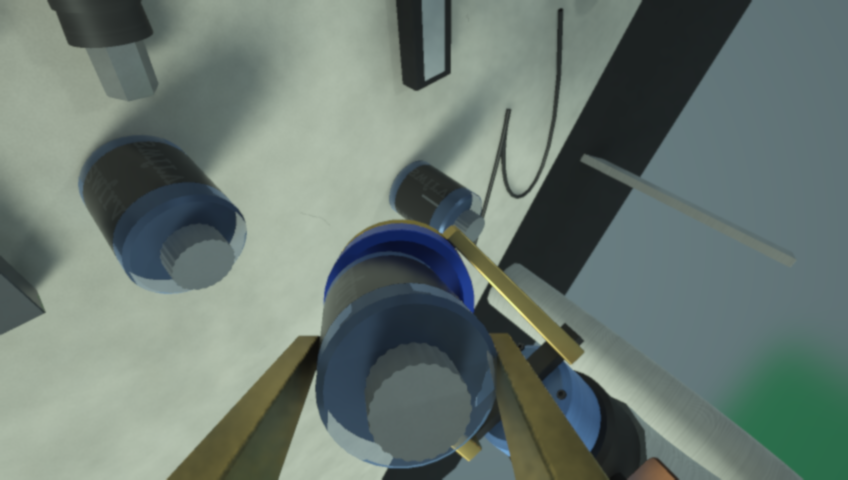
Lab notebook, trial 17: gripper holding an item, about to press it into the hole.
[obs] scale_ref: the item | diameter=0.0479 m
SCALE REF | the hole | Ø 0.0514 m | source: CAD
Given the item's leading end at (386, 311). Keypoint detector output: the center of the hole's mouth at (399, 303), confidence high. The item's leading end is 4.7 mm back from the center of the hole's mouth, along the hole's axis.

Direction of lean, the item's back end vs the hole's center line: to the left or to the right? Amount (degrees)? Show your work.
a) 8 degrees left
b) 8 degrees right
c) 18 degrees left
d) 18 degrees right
Leading end at (386, 311)
50 mm back along its center line: (406, 369)
If it were straight, that would be at (379, 379)
The difference has a component of 26.3 px to the right
At about 3.65 px/mm, that's 26.3 / 3.65 = 7.2 mm
Its back end leans asin(7.2 / 50) = 8° that way, so its leading end points to the left
Answer: b

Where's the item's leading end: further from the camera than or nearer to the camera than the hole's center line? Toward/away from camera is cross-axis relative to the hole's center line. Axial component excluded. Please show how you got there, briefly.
Leading end at (386, 311), hole at (399, 303)
Gap along the axis ≈ 4.7 mm
Pushed straight in, it lands at (387, 307)
Its miss has a component of 4.3 px further from the camera
Scale that way ≈ 2.38 px/mm
Offset = 4.3 / 2.38 = 1.8 mm
Answer: Further

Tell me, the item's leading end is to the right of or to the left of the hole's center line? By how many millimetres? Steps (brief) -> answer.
Leading end at (386, 311), hole at (399, 303)
Gap along the axis ≈ 4.7 mm
Pushed straight in, it lands at (387, 307)
Its miss has a component of 12.3 px to the left
Scale that way ≈ 2.52 px/mm
Offset = 12.3 / 2.52 = 4.9 mm
Answer: Left, 4.9 mm

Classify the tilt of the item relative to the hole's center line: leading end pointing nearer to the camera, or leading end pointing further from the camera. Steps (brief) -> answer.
Leading end at (386, 311)
50 mm back along its center line: (406, 369)
If it were straight, that would be at (379, 379)
The difference has a component of 10.4 px nearer to the camera
At about 3.33 px/mm, that's 10.4 / 3.33 = 3.1 mm
Its back end leans asin(3.1 / 50) = 4° that way, so its leading end points further from the camera
Answer: Further

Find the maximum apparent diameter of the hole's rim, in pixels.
129 px

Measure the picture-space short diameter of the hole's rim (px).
121 px

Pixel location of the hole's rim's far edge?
(395, 362)

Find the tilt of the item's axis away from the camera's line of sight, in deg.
20 degrees

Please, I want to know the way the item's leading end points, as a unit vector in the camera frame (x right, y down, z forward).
[-0.19, -0.16, 0.97]
